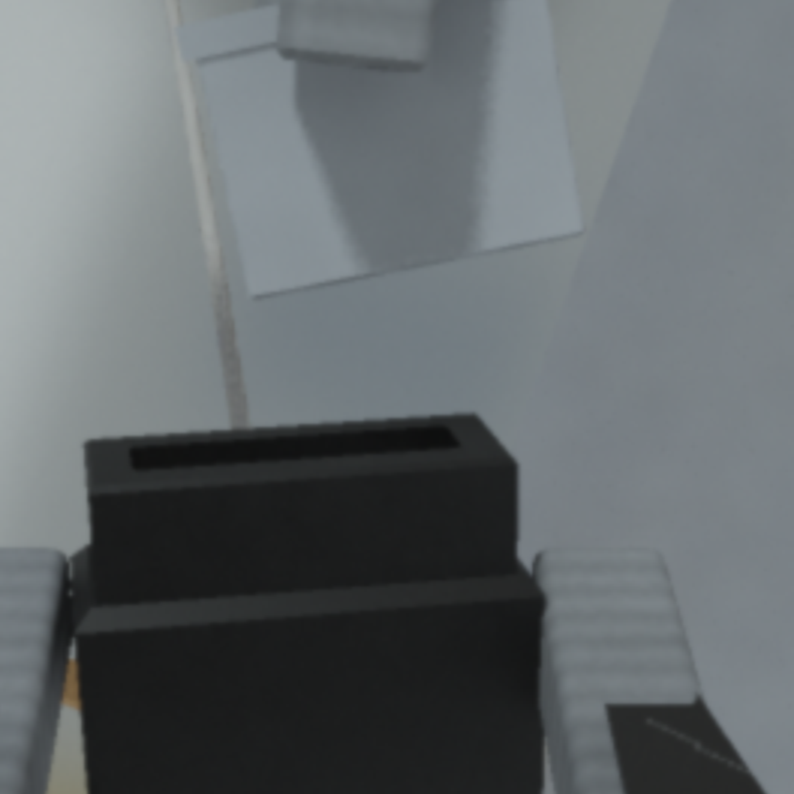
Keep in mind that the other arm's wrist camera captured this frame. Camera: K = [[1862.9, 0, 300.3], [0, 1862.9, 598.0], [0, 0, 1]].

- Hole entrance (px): (293, 447)
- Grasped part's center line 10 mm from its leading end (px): (384, 96)
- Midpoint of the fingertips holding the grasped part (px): (330, 64)
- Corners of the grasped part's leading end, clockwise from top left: (257, 288), (582, 224), (586, 235), (248, 302)
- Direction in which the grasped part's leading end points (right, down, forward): [0.21, 0.93, 0.29]
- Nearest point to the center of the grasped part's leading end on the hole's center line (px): (287, 263)
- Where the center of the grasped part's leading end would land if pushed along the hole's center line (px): (418, 448)

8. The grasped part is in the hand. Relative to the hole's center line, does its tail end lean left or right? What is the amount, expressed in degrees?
Left, 10 deg

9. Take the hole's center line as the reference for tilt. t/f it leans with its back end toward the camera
false

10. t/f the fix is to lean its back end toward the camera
true

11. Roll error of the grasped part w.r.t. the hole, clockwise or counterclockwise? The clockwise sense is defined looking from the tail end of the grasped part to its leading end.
Clockwise
